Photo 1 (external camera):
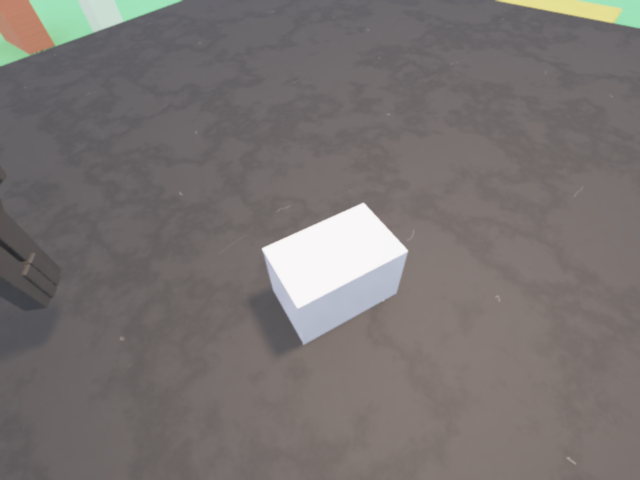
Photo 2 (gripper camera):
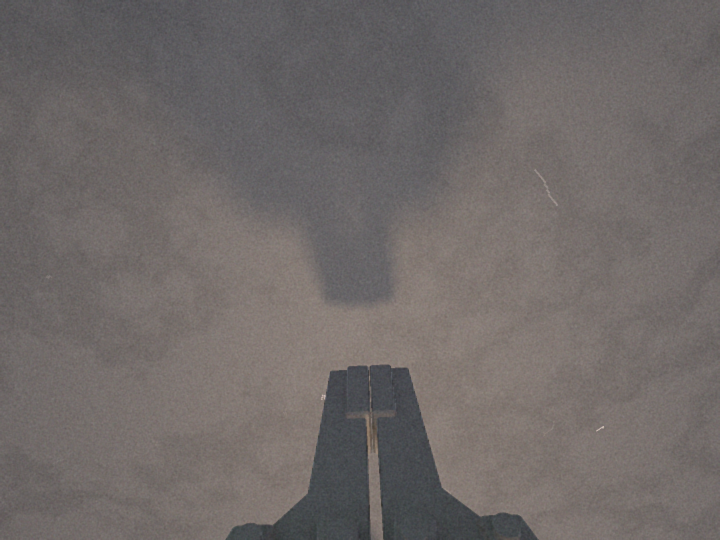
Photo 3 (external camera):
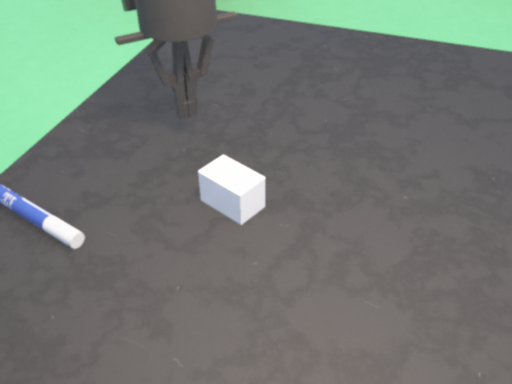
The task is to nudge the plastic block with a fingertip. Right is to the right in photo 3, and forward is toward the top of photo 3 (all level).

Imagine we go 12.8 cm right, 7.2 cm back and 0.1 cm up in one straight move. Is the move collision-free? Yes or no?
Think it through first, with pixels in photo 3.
Path of the gripper's tip: [187, 114] to [300, 149]
Height above the table: 2.8 cm to 3.0 cm
Nothing is in the way.
Answer: Yes
